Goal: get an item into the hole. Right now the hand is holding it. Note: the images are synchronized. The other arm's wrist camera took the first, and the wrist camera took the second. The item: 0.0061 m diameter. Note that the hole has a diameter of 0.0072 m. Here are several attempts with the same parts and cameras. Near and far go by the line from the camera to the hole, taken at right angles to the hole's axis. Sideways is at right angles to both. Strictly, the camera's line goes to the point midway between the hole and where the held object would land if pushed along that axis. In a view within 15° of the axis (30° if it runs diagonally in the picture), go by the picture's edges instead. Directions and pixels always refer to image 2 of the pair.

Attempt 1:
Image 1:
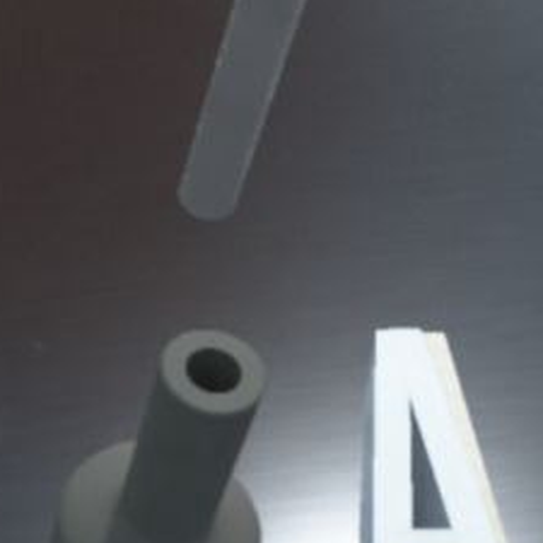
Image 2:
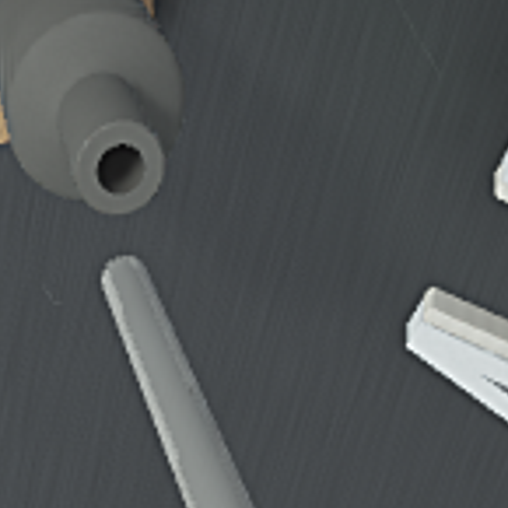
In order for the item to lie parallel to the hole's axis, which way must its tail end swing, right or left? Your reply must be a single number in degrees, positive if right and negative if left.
-1.0
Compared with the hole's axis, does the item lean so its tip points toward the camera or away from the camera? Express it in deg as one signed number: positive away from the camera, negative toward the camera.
+0.1
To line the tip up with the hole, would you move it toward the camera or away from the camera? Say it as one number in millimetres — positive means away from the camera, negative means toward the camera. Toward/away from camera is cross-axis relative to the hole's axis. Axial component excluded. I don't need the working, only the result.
-4.9

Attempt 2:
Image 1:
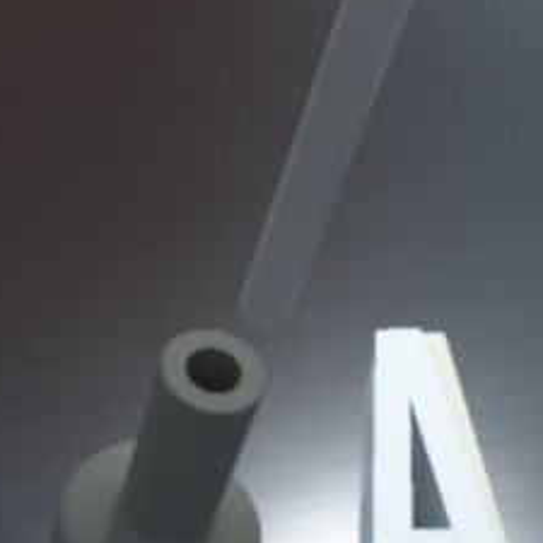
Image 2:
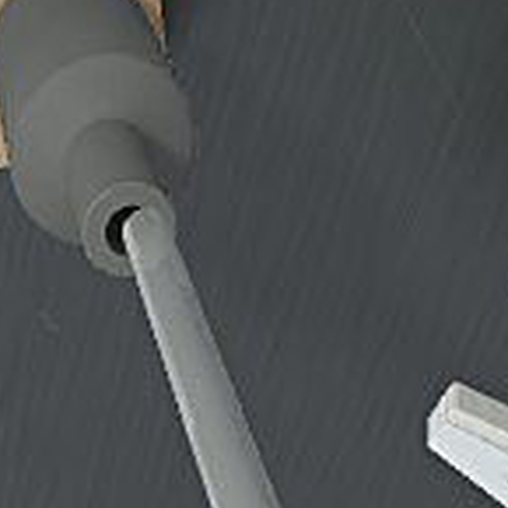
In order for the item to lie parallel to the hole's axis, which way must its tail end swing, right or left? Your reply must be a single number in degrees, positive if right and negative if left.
0.0
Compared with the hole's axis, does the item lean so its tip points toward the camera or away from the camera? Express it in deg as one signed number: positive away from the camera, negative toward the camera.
0.0
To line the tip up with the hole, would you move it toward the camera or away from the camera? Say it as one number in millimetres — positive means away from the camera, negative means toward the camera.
+3.3
